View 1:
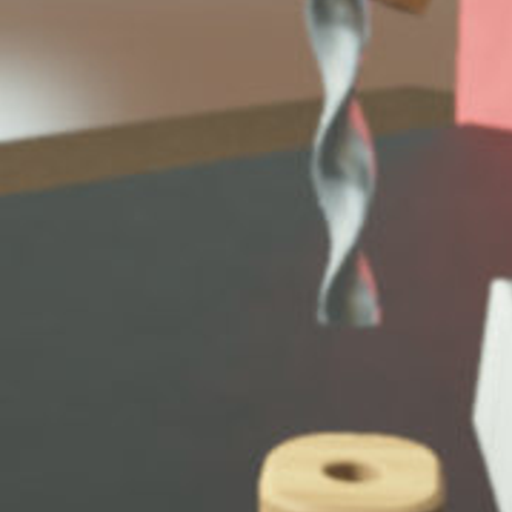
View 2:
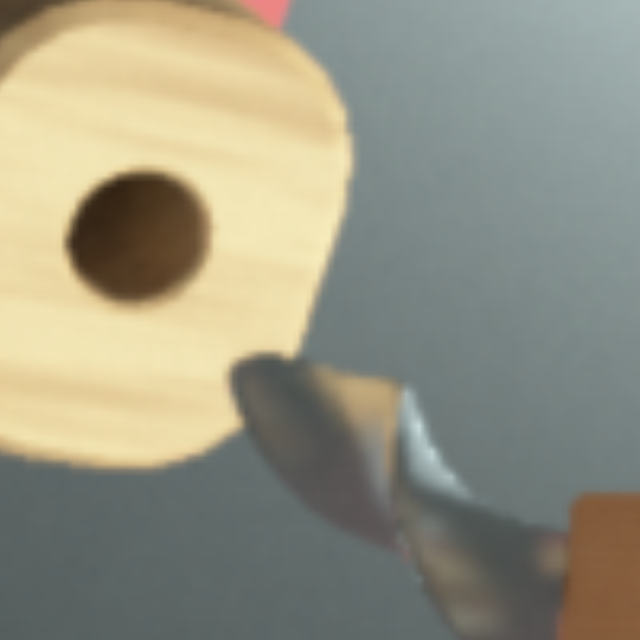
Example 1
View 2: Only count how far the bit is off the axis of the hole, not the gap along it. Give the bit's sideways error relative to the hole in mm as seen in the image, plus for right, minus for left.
+1.0 mm

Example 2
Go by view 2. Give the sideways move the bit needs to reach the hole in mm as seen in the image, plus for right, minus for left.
-1.0 mm

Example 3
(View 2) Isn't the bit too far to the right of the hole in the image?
Yes

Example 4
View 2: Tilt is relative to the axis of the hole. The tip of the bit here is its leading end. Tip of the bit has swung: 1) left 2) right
1

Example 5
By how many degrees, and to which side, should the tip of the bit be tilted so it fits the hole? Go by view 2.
3° to the right
